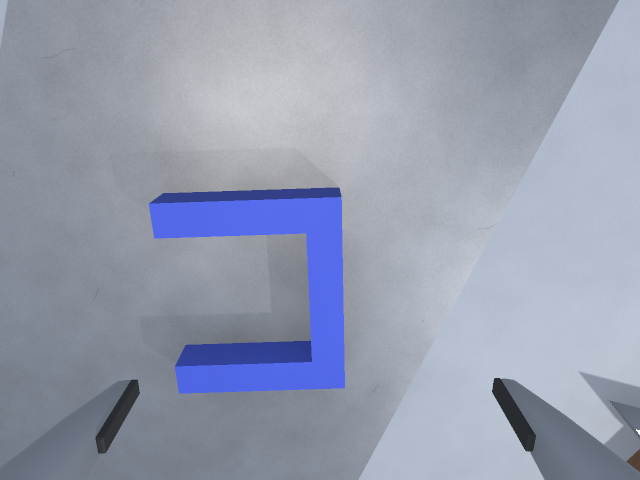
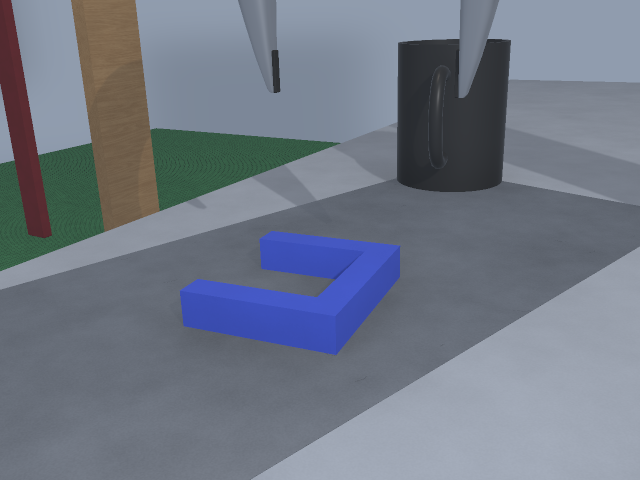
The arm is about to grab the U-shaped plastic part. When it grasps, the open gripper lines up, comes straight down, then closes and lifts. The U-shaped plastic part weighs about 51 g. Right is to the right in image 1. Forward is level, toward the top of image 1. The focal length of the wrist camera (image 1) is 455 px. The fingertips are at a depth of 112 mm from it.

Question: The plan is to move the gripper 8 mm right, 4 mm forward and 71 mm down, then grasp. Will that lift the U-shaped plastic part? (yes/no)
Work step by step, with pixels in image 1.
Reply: Open fingertips: (226, 263) and (448, 263)
Their height above the table: 28 mm
Way in: clear.
Between the pads: nothing. They close 10 mm short of it.
Answer: no

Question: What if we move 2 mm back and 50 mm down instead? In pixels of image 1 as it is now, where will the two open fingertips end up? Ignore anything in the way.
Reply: (192, 301) and (439, 300)

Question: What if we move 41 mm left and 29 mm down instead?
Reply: (39, 327) and (325, 326)
